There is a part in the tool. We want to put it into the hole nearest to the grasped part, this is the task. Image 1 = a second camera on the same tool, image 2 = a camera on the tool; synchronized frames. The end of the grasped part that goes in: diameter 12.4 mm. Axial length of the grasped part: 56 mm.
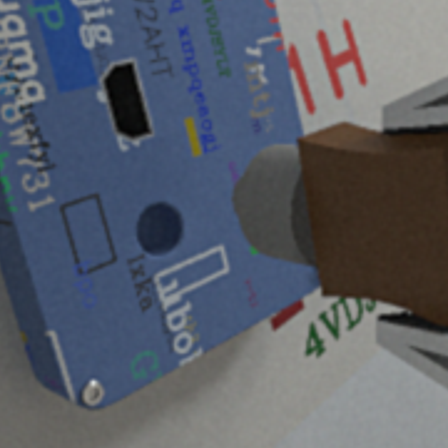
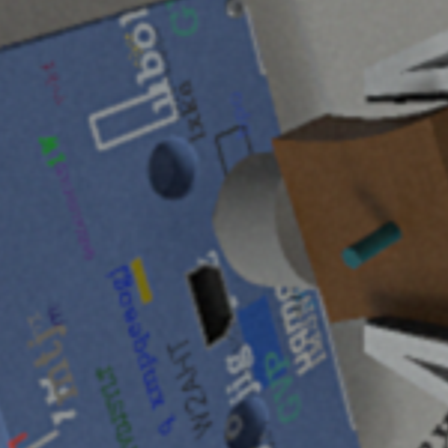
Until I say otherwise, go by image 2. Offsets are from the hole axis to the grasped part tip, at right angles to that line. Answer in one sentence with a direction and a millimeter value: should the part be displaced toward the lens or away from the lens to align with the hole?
It should be displaced 5.4 mm away from the lens.

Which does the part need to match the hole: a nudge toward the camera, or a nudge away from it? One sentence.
It needs a nudge away from the camera.

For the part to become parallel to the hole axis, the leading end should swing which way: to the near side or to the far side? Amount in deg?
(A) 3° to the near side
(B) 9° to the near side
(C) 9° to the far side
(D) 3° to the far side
A

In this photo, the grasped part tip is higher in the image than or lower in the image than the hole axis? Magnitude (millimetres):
Lower, 9.5 mm

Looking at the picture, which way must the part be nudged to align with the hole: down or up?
Up

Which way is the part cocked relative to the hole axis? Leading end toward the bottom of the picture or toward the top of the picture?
Down

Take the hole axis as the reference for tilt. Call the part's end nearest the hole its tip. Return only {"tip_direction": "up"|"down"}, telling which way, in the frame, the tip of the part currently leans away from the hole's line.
{"tip_direction": "down"}

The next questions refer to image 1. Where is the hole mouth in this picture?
[160, 230]

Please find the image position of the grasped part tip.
[252, 196]

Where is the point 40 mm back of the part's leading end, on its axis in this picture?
[396, 219]

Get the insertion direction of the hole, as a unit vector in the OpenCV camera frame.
[-0.65, 0.00, 0.76]

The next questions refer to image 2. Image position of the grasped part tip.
[237, 219]

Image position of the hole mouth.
[173, 168]

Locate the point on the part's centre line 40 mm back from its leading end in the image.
[399, 215]

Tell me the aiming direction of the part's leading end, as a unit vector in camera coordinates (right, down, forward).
[-0.63, 0.08, 0.77]

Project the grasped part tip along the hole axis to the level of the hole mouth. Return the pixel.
[150, 211]

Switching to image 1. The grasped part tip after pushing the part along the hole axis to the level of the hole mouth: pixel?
[182, 194]

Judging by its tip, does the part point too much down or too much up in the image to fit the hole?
up

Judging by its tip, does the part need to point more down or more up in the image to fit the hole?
down
